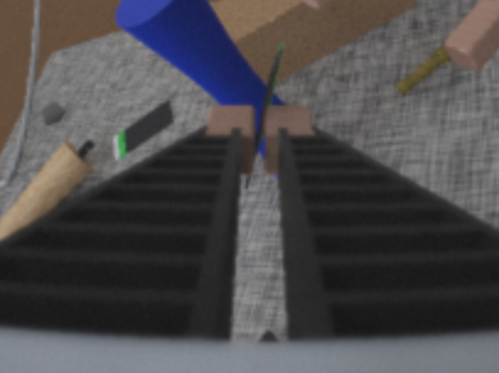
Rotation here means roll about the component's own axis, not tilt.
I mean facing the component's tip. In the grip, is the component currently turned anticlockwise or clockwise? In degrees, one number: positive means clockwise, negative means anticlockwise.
-12

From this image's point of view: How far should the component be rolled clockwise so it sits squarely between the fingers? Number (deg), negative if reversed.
-12
